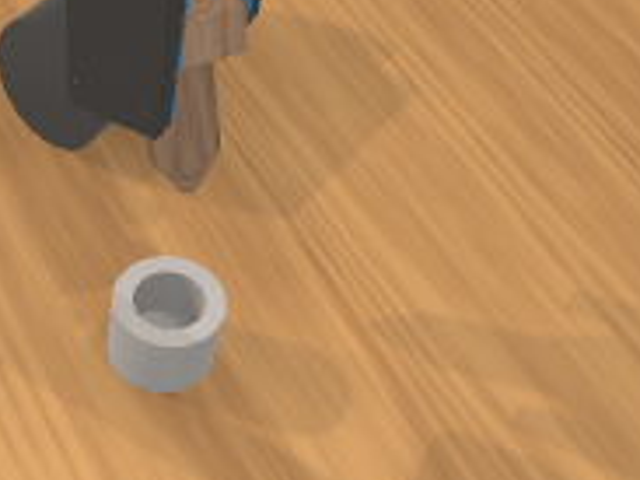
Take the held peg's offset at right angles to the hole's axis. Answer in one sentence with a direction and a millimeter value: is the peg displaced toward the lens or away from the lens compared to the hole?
It is displaced 28.1 mm away from the lens.
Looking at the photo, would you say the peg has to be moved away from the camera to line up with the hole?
No
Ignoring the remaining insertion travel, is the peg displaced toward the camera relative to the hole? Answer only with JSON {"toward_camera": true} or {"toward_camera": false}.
{"toward_camera": false}
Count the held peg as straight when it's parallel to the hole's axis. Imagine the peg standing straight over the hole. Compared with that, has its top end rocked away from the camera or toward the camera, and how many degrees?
Away from the camera, 7 degrees.
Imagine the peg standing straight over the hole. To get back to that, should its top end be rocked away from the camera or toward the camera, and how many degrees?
Toward the camera, 7 degrees.
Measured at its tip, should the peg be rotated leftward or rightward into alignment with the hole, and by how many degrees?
Leftward, 15°
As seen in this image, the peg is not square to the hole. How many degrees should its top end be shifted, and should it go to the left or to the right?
15 degrees, to the right
